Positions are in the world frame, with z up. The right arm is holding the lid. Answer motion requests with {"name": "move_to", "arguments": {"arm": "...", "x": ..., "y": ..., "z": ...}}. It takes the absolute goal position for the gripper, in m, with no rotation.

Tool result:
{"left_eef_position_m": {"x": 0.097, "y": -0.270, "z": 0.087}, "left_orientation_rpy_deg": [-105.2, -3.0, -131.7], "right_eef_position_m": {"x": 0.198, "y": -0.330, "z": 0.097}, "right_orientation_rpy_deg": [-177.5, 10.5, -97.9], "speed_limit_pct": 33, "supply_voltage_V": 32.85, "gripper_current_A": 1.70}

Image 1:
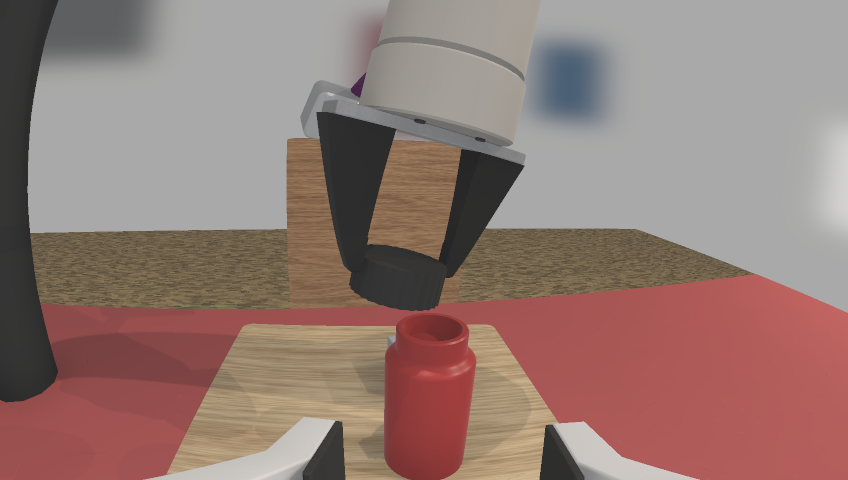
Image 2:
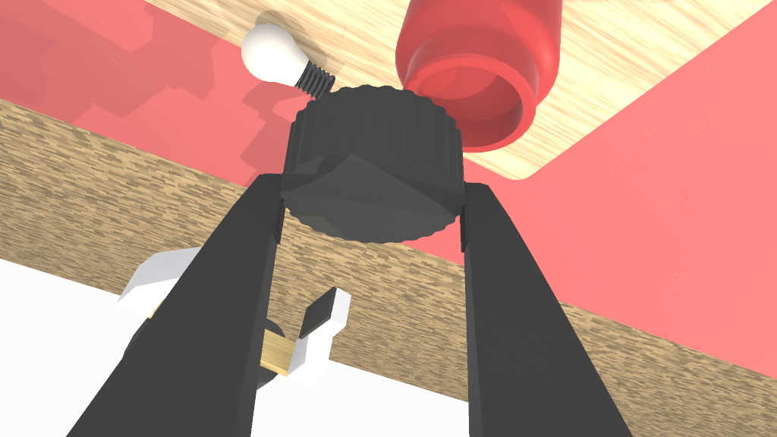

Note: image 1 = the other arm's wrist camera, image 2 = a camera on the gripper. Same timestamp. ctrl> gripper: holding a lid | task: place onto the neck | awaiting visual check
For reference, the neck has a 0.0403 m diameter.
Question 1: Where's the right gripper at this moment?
{"x": 0.198, "y": -0.330, "z": 0.097}
